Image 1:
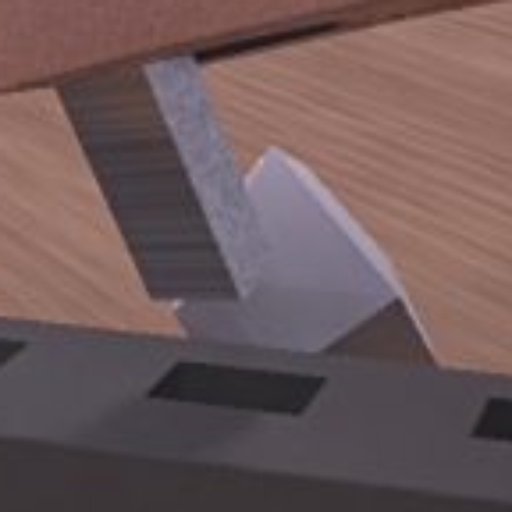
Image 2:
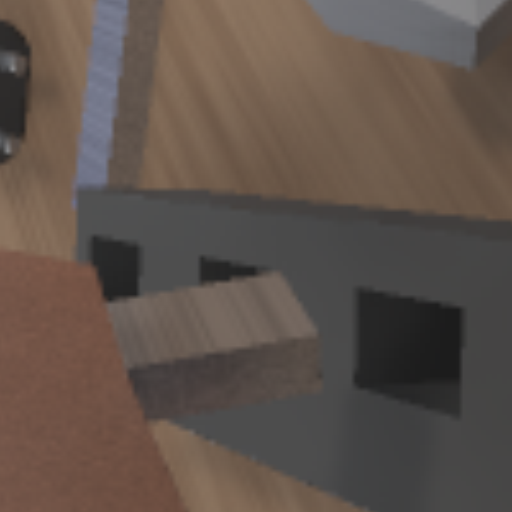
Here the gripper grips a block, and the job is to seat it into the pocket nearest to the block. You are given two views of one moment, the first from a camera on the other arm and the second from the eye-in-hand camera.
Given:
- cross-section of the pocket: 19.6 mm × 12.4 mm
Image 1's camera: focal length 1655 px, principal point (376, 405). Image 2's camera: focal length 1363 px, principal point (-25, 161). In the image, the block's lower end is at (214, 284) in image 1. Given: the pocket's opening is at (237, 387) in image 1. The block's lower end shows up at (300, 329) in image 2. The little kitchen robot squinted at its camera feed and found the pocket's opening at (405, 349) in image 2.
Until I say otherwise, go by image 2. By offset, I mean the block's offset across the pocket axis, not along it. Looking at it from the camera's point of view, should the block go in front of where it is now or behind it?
front
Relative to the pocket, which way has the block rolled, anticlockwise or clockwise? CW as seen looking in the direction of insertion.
clockwise
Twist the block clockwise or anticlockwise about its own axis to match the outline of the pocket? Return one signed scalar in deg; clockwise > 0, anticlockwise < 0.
-20.2
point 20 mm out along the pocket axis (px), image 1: (235, 228)
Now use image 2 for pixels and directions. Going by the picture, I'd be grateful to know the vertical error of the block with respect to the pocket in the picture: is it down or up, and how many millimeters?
Up, 2.8 mm
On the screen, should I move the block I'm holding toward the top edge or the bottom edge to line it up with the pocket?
bottom
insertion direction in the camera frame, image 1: [-0.02, 0.92, 0.39]
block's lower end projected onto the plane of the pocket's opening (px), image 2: (387, 326)
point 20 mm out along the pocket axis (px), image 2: (257, 355)
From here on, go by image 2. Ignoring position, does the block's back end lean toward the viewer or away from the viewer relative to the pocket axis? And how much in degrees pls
away, 19.8°
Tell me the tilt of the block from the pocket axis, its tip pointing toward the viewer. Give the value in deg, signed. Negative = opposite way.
+19.8
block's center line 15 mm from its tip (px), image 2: (174, 352)
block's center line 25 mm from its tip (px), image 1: (132, 94)
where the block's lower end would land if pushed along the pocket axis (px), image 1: (215, 377)
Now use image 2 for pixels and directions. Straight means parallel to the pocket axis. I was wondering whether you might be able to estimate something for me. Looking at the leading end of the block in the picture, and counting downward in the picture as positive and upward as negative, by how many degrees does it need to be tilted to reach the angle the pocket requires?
+7.8°
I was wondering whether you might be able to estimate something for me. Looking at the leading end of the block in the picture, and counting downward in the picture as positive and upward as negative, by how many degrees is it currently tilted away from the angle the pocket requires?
-7.8°
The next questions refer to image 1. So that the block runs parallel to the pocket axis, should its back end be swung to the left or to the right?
right
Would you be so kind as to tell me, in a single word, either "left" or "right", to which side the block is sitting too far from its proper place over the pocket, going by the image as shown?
left
